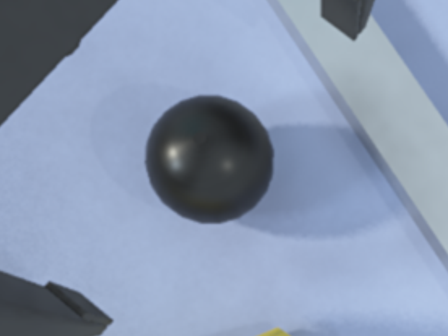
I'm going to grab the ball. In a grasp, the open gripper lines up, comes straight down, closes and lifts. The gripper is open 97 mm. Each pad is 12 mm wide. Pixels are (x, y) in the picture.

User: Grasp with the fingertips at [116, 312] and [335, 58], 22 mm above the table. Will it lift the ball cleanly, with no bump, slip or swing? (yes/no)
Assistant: yes
